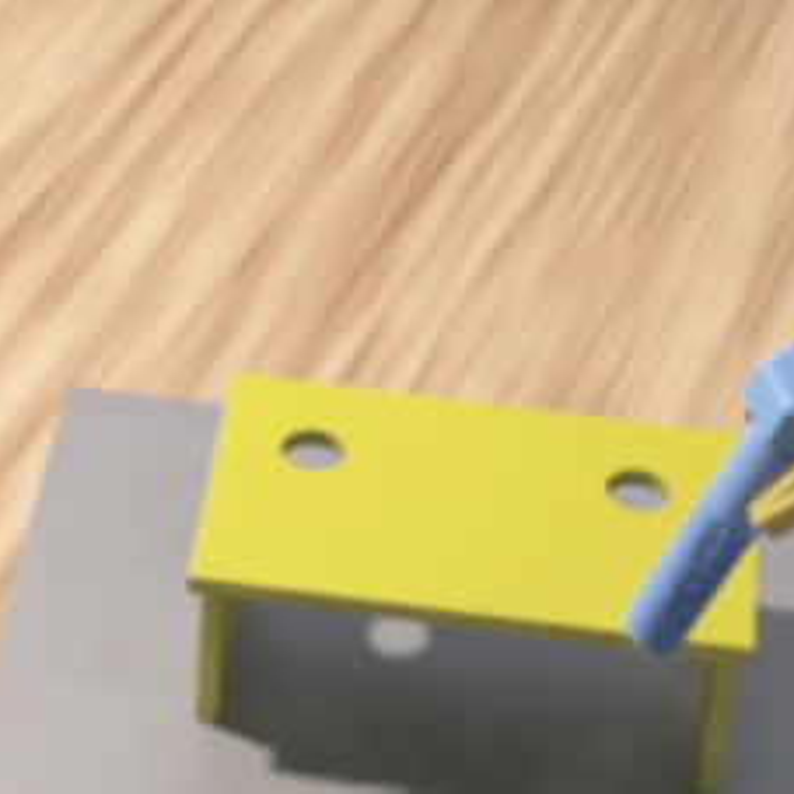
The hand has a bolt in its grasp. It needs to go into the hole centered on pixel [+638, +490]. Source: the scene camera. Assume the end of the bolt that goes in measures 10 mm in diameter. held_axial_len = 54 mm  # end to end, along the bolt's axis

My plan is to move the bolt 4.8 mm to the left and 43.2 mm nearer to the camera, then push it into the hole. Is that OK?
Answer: Not yet. That move goes the wrong way. Tilt the bolt's upper end 21° to the left, pivoting on its tip. Move the bolt 4.8 mm to the left and 43.2 mm further from the camera. Then slide it straight in.
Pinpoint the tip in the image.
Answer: (651, 631)
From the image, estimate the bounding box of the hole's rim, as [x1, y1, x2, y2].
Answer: [604, 469, 671, 512]
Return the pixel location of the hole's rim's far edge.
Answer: (641, 469)
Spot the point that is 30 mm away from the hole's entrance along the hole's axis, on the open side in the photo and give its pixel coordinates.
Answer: (656, 341)
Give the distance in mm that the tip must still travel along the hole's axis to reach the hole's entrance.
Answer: 8.4 mm
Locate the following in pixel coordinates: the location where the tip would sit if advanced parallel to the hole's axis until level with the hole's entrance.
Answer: (646, 673)
